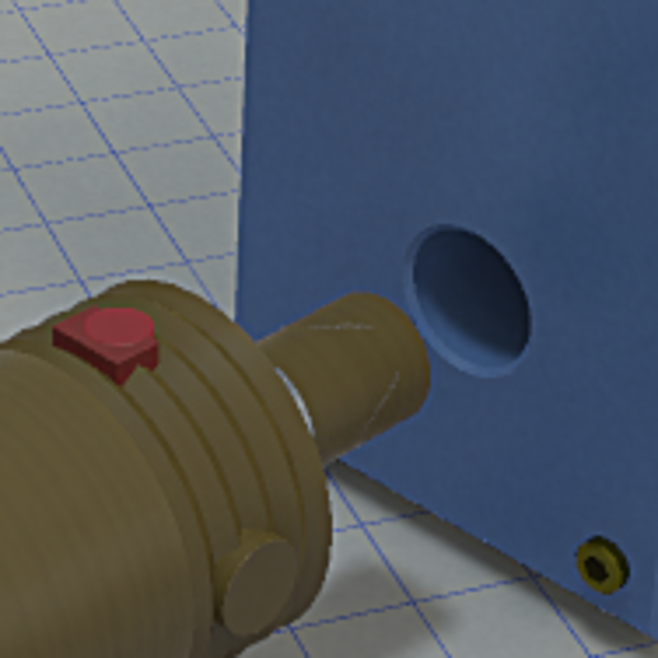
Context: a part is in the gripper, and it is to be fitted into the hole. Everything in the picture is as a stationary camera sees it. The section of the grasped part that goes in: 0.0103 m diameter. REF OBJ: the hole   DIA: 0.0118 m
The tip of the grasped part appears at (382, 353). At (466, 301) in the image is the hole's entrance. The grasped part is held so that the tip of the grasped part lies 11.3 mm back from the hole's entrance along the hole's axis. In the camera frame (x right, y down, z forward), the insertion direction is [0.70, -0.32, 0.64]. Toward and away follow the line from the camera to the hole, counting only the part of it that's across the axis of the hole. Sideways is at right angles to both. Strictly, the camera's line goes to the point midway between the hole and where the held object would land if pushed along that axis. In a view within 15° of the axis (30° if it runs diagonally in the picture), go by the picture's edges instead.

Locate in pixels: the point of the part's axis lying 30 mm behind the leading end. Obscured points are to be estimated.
(89, 514)
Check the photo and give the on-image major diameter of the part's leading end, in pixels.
131 px
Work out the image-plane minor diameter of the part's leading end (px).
82 px
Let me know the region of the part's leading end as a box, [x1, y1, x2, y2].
[335, 292, 430, 413]
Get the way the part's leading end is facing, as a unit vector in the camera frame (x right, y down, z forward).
[0.72, -0.29, 0.63]
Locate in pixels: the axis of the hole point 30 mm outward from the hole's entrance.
(202, 462)
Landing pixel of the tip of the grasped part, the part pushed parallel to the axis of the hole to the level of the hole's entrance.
(476, 295)
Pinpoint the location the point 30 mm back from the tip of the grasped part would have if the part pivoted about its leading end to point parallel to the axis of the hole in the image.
(100, 525)
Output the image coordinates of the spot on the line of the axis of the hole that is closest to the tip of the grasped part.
(372, 358)
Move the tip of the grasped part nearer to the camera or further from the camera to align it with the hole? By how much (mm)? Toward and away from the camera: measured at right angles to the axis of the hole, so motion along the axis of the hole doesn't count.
Further, 1 mm
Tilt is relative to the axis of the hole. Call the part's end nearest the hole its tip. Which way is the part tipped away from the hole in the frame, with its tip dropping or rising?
dropping
